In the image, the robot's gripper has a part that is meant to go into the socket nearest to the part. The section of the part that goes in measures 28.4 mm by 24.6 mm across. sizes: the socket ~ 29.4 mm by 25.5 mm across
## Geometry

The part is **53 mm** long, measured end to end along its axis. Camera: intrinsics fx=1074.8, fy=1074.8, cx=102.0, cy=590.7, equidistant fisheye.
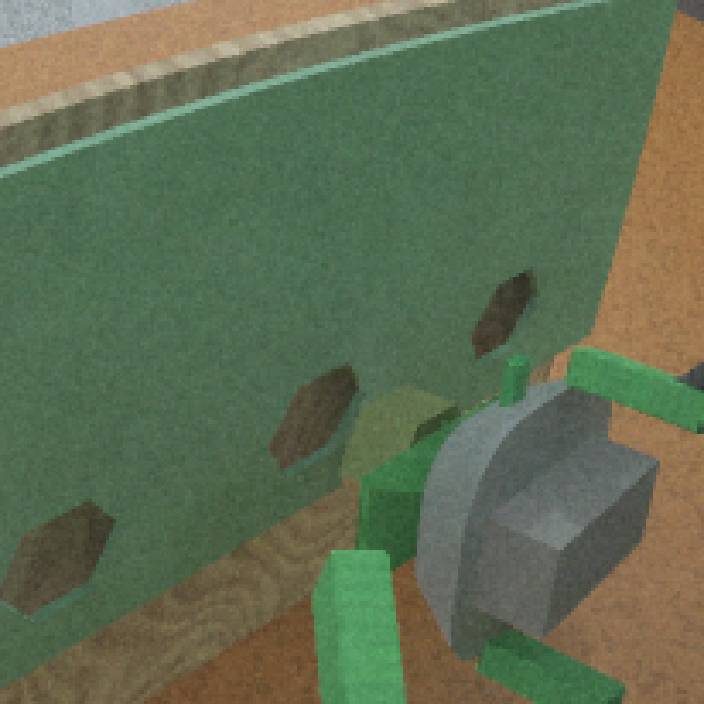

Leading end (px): (378, 447)
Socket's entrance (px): (318, 420)
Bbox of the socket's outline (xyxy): [270, 365, 363, 474]
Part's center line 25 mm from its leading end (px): (480, 490)
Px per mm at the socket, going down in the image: 4.6
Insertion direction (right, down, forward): [-0.58, -0.61, 0.54]
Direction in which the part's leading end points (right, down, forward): [-0.66, -0.40, 0.64]
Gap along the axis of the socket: 16.2 mm
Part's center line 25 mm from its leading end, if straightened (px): (467, 518)
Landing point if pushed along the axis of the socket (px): (324, 406)
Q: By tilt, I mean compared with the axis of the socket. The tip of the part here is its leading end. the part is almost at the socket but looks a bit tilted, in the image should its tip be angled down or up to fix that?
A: its tip should be angled up.
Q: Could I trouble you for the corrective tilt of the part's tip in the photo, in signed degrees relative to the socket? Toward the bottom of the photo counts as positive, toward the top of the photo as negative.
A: -13°
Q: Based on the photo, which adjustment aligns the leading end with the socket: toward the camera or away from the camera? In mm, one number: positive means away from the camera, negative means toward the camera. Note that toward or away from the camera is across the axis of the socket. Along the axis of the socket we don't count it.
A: +1.8
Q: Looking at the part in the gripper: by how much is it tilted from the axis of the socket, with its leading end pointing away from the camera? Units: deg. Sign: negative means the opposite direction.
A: +4
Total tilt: 14°
